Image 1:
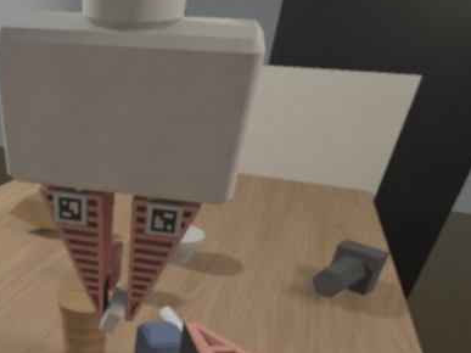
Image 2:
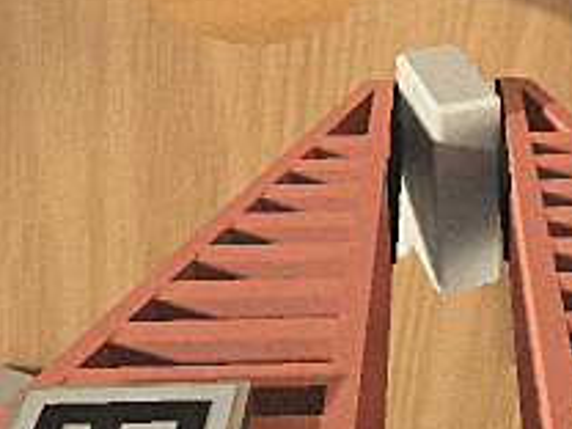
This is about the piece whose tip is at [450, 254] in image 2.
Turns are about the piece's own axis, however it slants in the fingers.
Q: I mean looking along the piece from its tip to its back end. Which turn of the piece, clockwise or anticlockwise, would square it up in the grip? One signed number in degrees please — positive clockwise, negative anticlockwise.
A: -19

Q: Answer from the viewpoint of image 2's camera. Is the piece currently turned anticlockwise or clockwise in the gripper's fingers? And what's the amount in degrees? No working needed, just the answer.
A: anticlockwise, 19°

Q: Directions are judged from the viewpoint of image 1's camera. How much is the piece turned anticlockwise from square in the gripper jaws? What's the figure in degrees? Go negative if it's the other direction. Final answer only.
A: -19

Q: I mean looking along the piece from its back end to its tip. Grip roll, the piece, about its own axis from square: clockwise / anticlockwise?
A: anticlockwise
